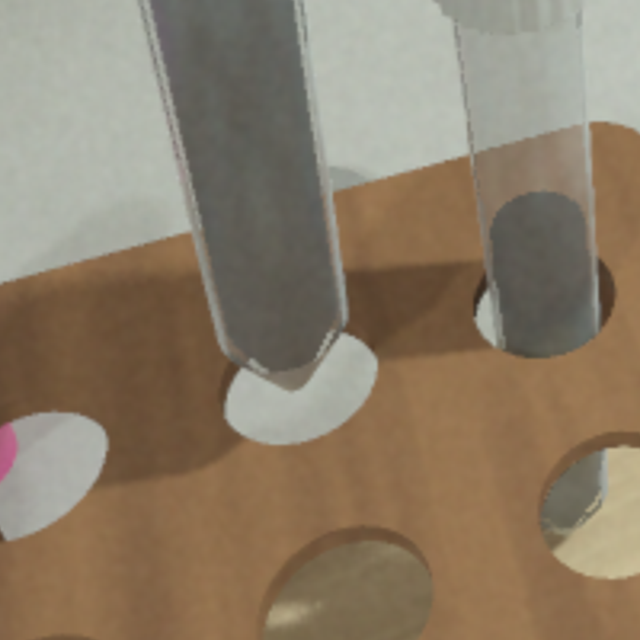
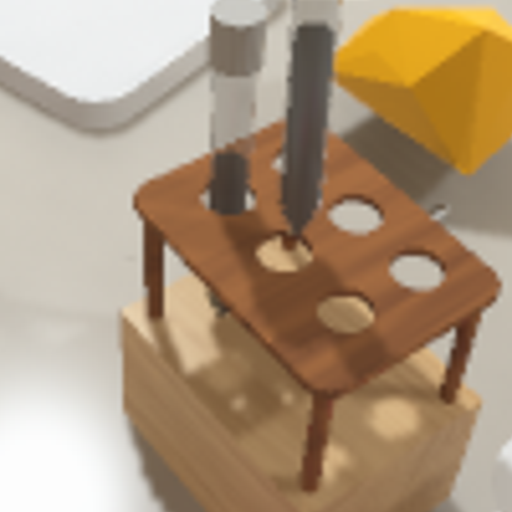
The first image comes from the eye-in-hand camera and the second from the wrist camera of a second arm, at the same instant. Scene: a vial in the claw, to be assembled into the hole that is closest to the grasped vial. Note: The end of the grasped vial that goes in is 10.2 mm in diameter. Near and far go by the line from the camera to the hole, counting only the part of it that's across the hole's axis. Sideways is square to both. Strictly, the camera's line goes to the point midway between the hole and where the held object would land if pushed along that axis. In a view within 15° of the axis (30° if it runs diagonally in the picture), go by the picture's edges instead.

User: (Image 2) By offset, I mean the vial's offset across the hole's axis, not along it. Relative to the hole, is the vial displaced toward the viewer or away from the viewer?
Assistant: Away from the viewer
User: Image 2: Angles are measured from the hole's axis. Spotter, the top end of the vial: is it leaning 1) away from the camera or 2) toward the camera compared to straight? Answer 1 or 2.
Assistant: 1
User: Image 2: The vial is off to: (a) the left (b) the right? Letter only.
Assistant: b
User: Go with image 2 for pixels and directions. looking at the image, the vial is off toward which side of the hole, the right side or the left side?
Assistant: the right side
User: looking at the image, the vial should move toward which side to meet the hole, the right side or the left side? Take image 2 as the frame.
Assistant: the left side
